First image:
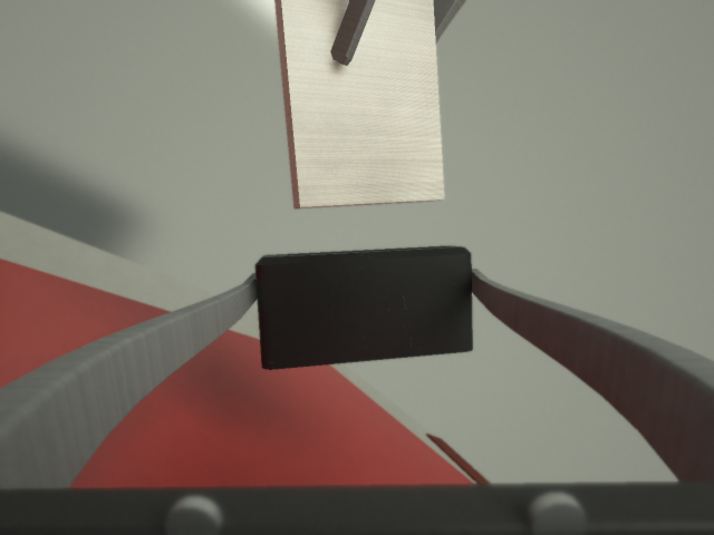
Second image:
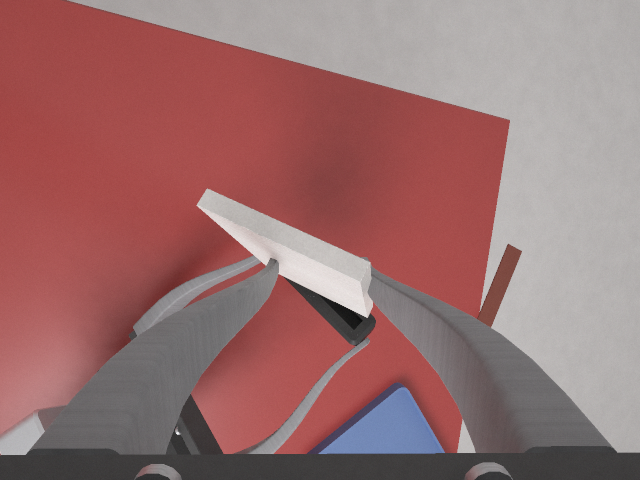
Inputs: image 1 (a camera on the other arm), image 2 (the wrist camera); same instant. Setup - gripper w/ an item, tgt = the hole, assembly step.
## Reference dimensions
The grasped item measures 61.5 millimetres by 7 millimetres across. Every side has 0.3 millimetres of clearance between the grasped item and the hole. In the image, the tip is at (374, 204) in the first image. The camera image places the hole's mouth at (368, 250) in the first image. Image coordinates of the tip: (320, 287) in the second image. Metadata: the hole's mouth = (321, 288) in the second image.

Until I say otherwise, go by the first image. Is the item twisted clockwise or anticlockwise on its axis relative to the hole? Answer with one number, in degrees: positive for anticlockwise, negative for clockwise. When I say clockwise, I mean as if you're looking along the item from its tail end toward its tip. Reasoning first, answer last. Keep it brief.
Across its tip, its midline runs from (296, 208) to (439, 200)
Matched to the hole, that would run from (292, 210) to (451, 198)
So it's rolled about 18° anticlockwise
Final answer: 18

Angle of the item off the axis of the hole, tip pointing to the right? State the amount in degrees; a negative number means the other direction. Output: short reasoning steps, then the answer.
Tip at (374, 204)
50 mm back along its center line: (364, 67)
If it were straight, that would be at (368, 67)
The difference has a component of 4.7 px to the left
At about 2.71 px/mm, that's 4.7 / 2.71 = 1.7 mm
Its tail end leans asin(1.7 / 50) = 2° that way, so its tip points to the right
Final answer: 2

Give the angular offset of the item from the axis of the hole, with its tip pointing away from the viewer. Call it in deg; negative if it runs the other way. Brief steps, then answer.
If it were straight, the item would be seen about 93° from end-on
It's seen about 93° from end-on
Its tail end leans 93 - 93 = 0°
Final answer: 0

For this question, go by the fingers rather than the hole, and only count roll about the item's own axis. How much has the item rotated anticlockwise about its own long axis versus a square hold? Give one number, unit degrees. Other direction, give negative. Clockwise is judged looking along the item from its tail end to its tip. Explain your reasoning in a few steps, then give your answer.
Across its tip, its midline runs from (296, 208) to (439, 200)
Square in the fingers, that would run from (321, 204) to (412, 203)
So it's rolled about 28° clockwise
Final answer: -28

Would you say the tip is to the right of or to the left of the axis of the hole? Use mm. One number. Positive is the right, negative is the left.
2.7

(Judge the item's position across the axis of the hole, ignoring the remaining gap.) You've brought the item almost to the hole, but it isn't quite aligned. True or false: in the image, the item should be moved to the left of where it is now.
True
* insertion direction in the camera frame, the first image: [0.04, 0.99, 0.10]
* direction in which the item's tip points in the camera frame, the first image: [0.08, 0.99, 0.10]
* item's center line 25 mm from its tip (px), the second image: (313, 278)
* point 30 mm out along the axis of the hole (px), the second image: (314, 279)
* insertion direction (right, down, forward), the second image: [0.12, 0.28, 0.95]
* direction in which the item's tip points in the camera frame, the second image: [0.14, 0.31, 0.94]
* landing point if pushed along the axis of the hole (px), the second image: (323, 292)
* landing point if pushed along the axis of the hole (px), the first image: (375, 250)
